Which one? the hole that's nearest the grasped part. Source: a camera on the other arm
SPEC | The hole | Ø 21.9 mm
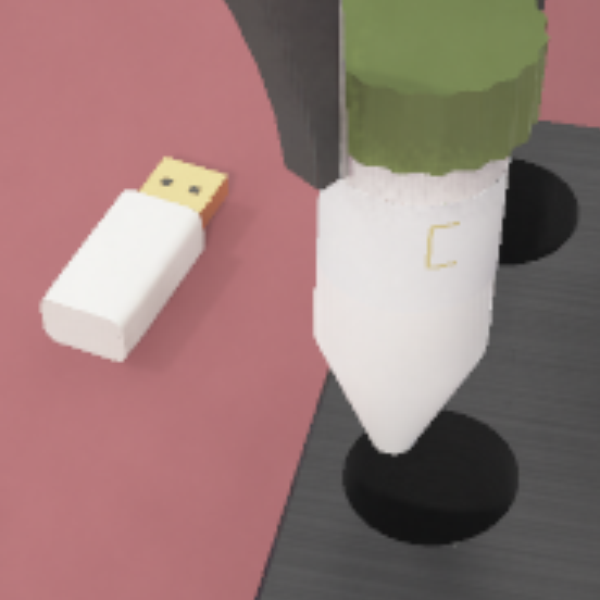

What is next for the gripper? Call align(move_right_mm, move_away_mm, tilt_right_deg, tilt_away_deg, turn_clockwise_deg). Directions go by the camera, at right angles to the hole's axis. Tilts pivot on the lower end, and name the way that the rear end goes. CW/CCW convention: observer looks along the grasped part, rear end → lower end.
align(4.7, -1.0, -4, -4, 0)
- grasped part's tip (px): [392, 439]
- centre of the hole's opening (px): [430, 475]
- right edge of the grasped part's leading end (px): [413, 439]
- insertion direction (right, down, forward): [0.02, 0.69, 0.73]
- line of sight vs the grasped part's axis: 45°
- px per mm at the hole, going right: 8.1
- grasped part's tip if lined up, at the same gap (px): [430, 445]
